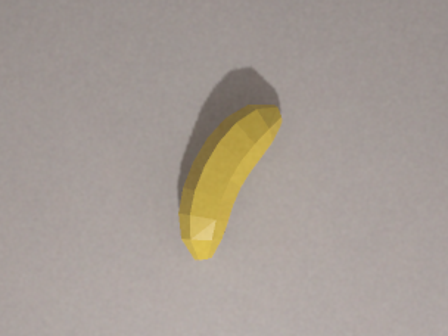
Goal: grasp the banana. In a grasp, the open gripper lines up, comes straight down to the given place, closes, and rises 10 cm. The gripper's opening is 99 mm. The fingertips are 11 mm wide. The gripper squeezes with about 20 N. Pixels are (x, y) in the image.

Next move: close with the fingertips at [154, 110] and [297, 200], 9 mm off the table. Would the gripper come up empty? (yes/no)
no
